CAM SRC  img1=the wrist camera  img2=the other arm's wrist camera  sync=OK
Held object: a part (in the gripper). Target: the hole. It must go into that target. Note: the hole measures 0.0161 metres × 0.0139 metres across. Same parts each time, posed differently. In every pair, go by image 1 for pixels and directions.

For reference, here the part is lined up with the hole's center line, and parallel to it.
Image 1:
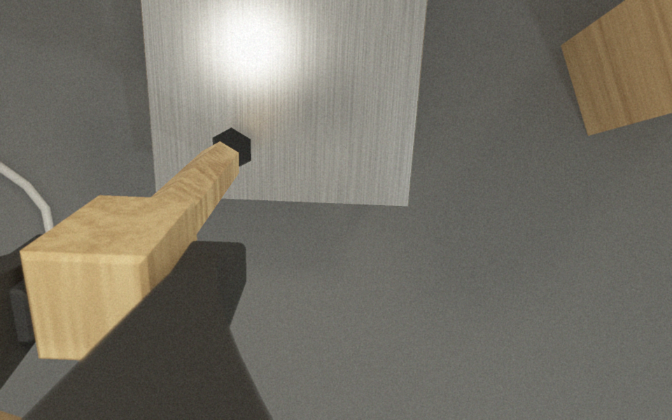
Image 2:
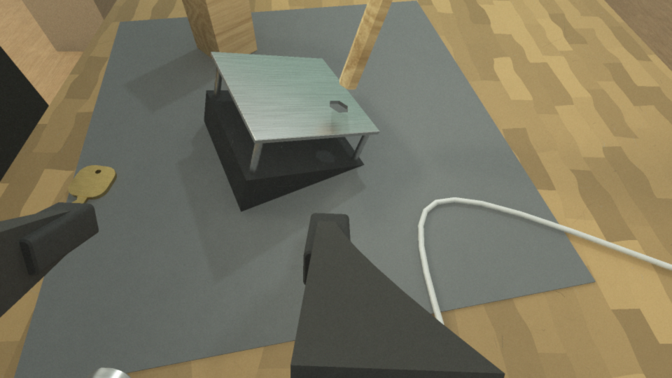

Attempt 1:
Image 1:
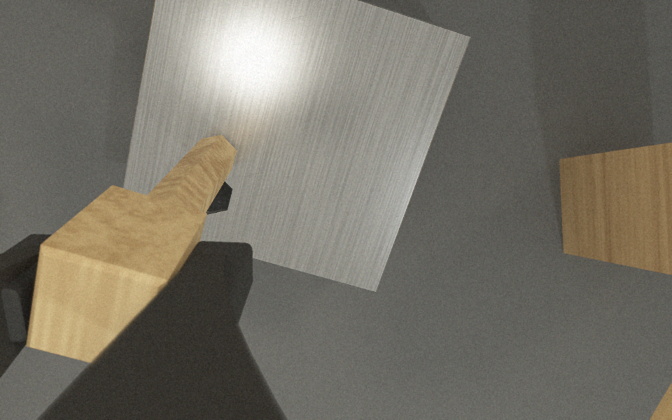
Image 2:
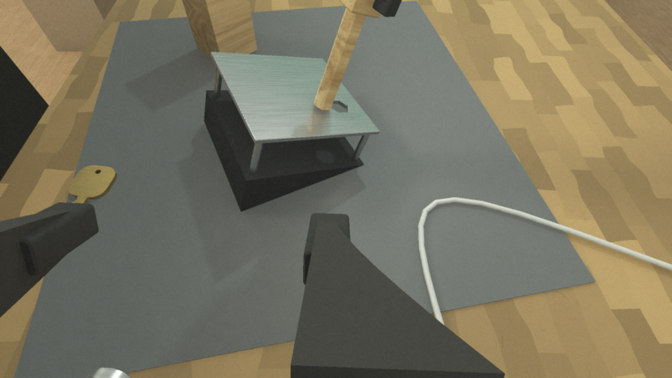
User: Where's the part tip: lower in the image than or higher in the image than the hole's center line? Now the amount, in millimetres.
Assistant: Higher, 14 mm

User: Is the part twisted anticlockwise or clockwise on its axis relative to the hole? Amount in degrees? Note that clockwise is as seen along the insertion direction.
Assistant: Clockwise, 2°

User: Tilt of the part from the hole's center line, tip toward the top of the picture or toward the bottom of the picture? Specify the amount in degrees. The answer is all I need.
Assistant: Up, 2°

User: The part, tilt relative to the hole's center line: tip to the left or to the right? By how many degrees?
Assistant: Left, 1°
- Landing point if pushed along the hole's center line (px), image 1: (218, 152)
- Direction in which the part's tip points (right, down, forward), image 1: [-0.01, -0.37, 0.93]

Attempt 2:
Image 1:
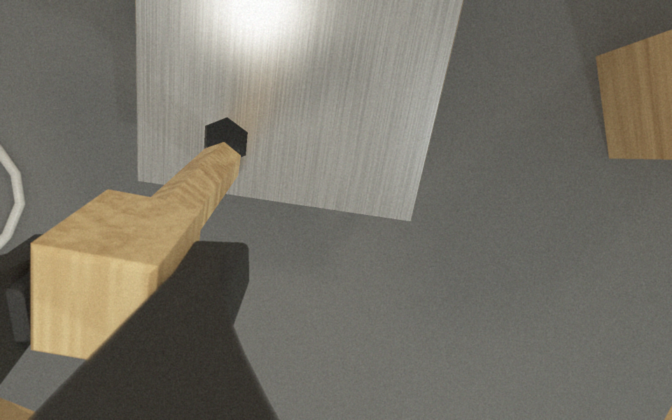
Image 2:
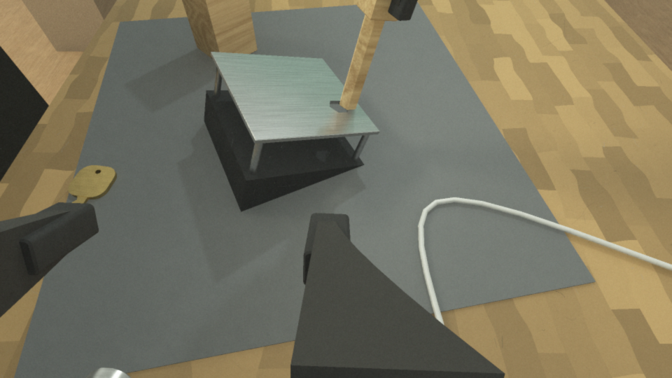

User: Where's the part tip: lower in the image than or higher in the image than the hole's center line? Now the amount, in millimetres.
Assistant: Lower, 7 mm

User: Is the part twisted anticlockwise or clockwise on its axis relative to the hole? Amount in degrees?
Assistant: Clockwise, 2°

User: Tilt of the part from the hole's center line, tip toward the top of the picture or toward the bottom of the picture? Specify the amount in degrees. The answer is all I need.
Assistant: Down, 6°

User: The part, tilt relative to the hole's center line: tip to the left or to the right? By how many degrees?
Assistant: Left, 1°
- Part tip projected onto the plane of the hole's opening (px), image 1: (222, 160)
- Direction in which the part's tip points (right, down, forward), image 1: [0.01, -0.33, 0.94]

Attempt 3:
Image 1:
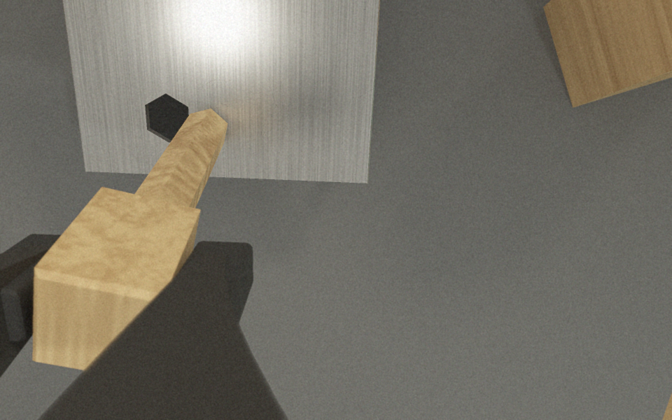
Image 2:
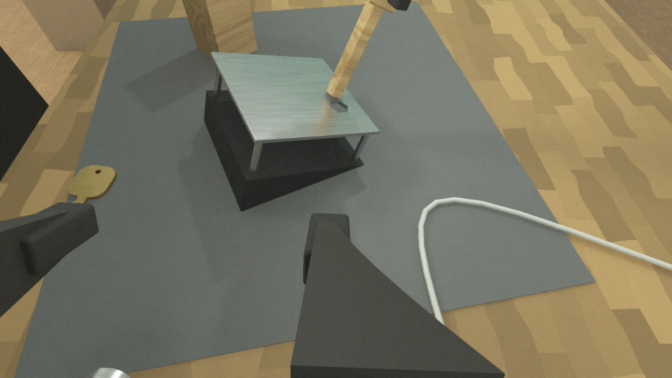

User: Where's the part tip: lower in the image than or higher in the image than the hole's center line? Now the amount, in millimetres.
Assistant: Lower, 3 mm

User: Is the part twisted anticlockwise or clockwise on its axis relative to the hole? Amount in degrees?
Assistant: Clockwise, 14°

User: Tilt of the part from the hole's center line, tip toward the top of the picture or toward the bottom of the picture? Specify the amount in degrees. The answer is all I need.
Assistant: Up, 8°

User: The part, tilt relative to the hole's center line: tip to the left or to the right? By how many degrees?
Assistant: Left, 2°
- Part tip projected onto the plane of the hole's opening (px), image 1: (208, 126)
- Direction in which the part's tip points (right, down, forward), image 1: [-0.03, -0.48, 0.88]

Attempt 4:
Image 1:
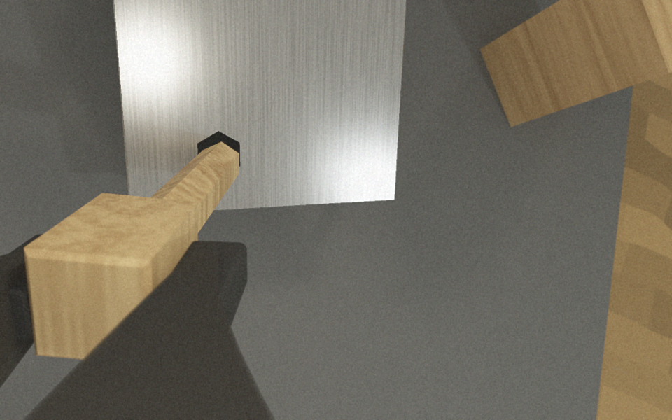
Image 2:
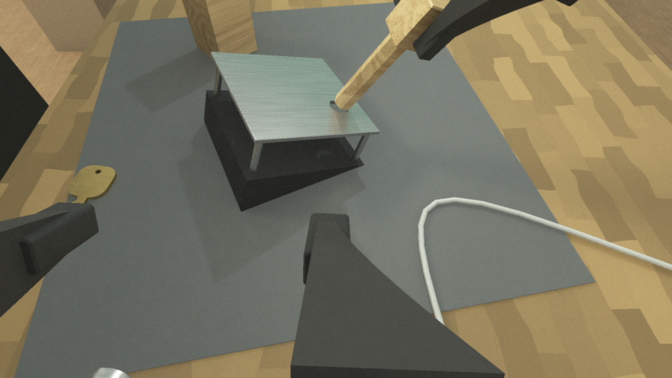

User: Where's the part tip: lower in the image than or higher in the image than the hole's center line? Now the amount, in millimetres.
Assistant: Lower, 2 mm

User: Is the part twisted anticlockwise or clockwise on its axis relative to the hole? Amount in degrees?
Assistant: Clockwise, 3°

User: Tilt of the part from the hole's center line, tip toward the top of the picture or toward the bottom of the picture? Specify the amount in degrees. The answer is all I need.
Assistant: Up, 3°

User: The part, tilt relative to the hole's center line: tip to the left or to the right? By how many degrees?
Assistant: Right, 20°
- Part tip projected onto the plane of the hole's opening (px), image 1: (220, 160)
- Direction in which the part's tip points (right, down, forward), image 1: [0.01, -0.33, 0.94]

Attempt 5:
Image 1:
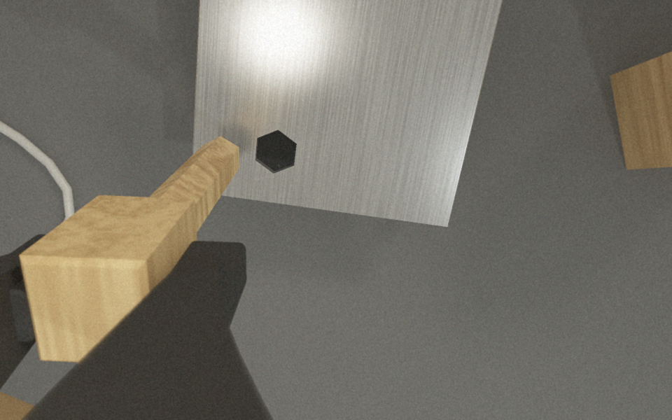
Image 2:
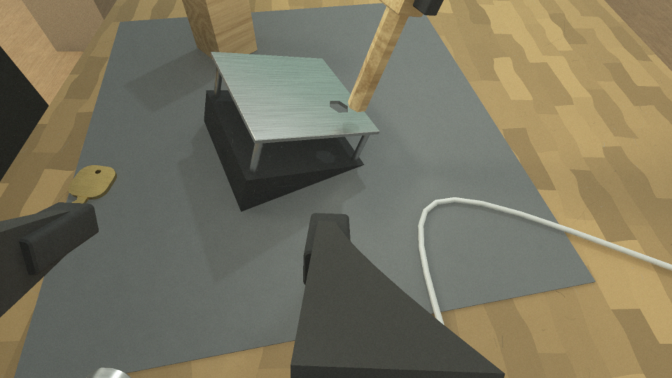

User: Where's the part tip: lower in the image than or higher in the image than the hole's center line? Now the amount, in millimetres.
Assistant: Higher, 2 mm

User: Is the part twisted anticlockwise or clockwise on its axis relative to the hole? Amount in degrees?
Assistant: Anticlockwise, 6°

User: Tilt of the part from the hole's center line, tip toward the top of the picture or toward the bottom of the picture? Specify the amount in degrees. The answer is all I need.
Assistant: 0°

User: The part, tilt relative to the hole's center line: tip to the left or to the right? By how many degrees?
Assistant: 0°
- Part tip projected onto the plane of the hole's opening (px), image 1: (228, 147)
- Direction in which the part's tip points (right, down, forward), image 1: [0.01, -0.36, 0.93]
